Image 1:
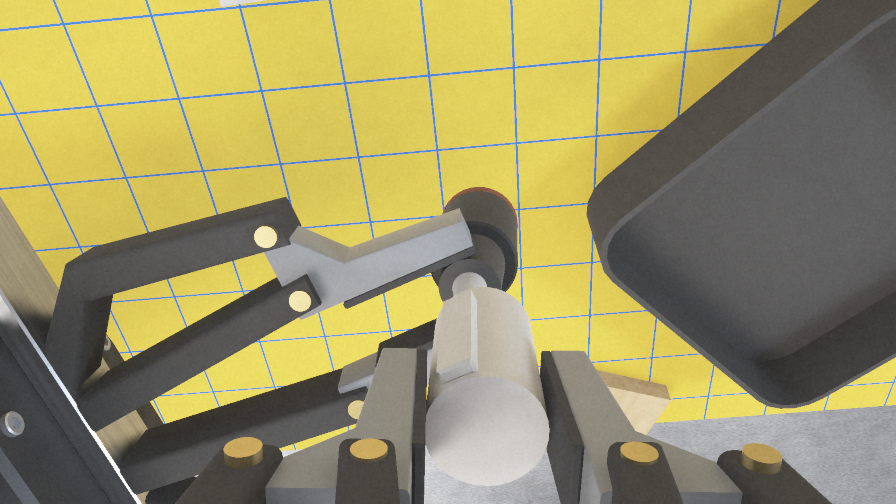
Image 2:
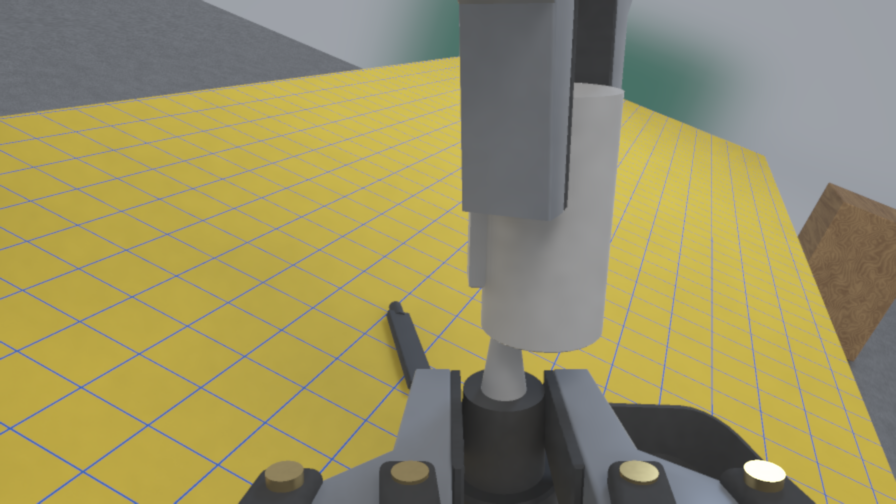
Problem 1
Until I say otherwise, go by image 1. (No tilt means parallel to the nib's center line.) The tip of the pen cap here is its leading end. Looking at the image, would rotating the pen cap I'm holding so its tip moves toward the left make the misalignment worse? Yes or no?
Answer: Yes
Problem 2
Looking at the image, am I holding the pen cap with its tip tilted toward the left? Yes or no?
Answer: Yes
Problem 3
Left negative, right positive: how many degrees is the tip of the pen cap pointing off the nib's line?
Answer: -3°
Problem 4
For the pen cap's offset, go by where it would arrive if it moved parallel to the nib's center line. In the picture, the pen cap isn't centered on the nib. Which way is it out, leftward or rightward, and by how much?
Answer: Rightward, 3.7 mm
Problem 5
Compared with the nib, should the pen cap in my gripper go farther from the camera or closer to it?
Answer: It should go closer to the camera.
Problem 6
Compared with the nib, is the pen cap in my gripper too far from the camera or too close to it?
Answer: It's too far from the camera.
